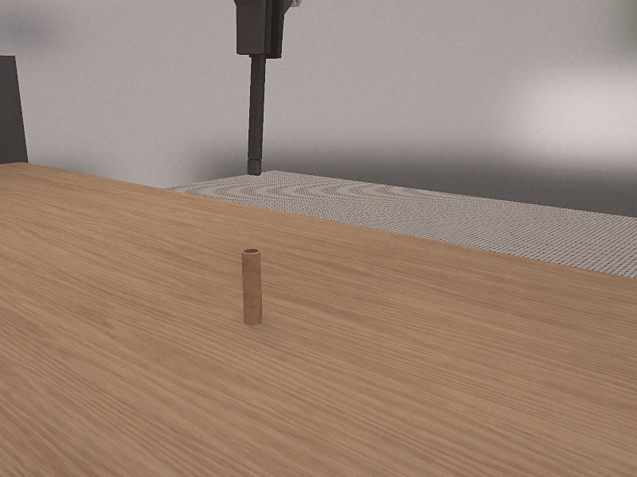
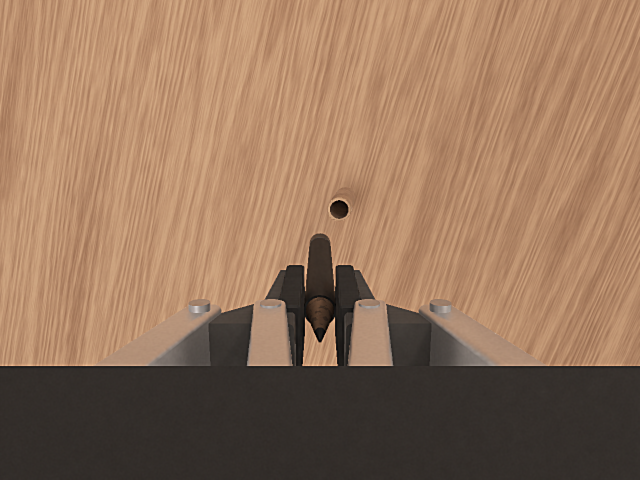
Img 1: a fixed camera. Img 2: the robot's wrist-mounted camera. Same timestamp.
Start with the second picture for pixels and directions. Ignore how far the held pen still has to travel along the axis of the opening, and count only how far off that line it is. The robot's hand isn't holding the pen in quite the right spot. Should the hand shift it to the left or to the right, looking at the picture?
It should shift it to the right.
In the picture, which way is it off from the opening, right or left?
left
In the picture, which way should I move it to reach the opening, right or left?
right
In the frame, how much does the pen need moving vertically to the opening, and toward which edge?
6.7 mm, toward the top edge
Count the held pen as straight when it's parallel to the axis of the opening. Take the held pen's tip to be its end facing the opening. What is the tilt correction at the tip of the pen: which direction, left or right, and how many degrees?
Right, 6°
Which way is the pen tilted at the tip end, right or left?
Left
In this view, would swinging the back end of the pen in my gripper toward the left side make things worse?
No
